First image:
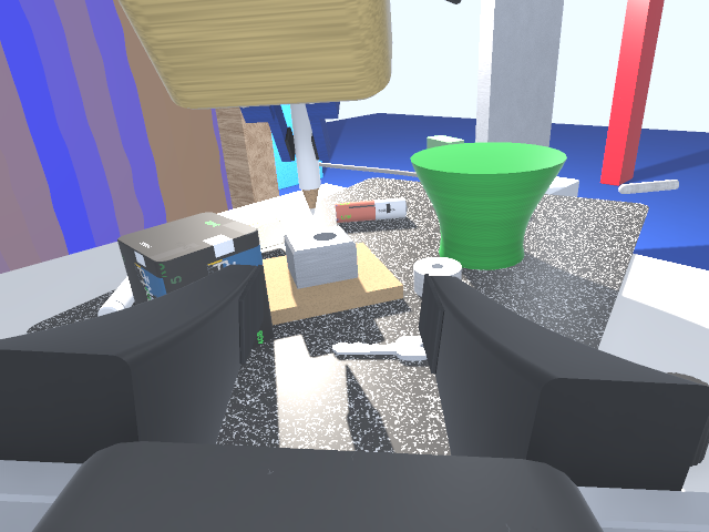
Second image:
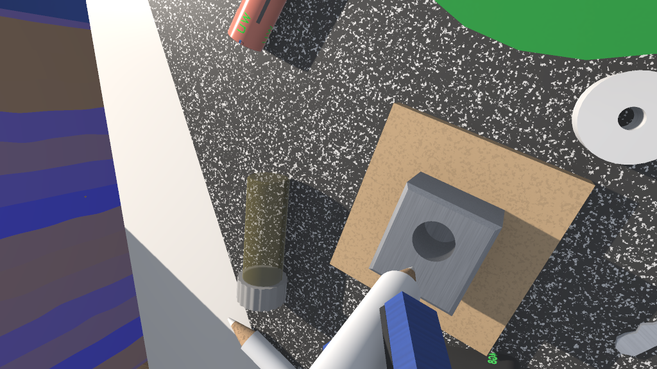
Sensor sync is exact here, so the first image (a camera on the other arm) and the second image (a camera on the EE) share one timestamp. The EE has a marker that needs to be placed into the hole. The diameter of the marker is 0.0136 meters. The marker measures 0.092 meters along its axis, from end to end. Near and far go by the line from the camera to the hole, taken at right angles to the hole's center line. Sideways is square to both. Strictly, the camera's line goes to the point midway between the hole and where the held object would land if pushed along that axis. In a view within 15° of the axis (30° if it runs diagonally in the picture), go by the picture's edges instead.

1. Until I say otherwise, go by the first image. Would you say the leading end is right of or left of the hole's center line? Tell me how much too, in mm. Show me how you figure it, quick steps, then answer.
Leading end at (313, 214), hole at (324, 236)
Gap along the axis ≈ 15.7 mm
Pushed straight in, it lands at (315, 237)
Its miss has a component of 9.5 px left
Scale that way ≈ 1.51 px/mm
Offset = 9.5 / 1.51 = 6.3 mm
Answer: Left, 6.3 mm
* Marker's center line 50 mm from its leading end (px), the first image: (304, 135)
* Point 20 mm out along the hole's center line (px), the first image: (322, 207)
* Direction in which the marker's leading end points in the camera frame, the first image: [0.06, 0.91, 0.41]
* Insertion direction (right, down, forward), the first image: [0.06, 0.91, 0.41]
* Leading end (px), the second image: (412, 268)
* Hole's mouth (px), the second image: (433, 241)
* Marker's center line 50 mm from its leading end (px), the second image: (360, 351)
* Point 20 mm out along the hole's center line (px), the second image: (421, 261)
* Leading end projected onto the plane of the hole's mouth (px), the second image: (422, 252)

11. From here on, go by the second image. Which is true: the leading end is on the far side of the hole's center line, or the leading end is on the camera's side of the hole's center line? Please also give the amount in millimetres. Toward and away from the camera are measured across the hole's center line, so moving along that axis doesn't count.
Far side, 6.2 mm

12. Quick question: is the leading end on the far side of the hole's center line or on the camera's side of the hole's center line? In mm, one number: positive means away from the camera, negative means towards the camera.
+6.2

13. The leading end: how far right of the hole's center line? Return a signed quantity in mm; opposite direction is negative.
-1.2
